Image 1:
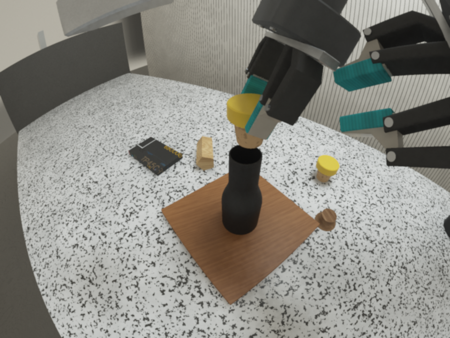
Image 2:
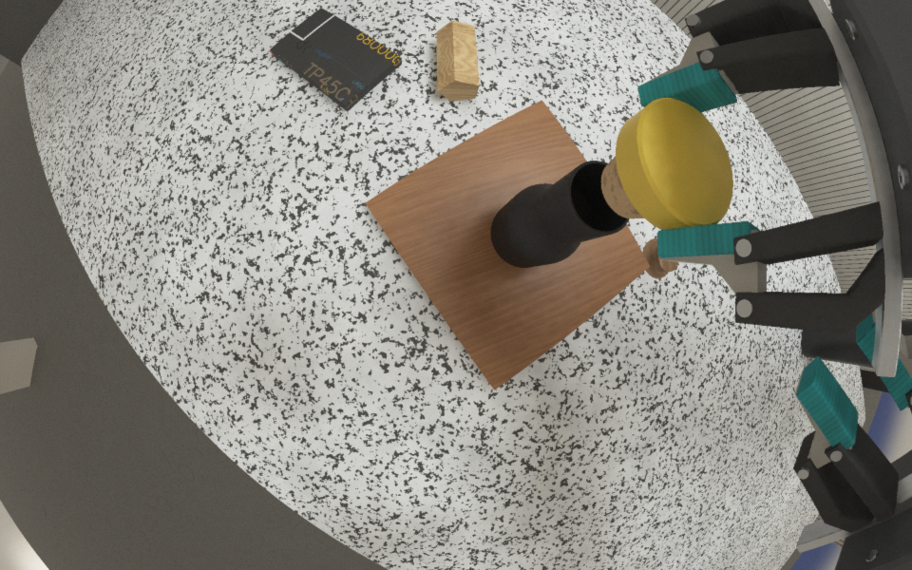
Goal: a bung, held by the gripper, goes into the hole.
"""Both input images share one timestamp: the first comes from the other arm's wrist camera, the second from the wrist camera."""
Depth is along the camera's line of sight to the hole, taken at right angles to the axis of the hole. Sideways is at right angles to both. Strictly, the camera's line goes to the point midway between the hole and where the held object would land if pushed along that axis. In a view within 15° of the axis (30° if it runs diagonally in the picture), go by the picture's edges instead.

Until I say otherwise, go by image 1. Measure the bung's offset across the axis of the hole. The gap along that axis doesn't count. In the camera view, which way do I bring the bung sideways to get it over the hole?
To the left
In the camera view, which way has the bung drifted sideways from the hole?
To the right
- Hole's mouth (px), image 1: (245, 153)
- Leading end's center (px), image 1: (249, 140)
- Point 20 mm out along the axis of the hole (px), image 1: (246, 136)
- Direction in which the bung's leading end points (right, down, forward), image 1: [0.01, 0.73, 0.69]
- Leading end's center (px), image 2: (627, 188)
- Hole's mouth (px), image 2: (602, 196)
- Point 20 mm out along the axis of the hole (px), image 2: (627, 184)
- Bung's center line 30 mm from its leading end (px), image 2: (676, 166)
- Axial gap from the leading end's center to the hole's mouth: 16 mm
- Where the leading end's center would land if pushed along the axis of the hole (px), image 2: (607, 197)
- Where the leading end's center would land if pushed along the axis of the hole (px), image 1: (248, 153)
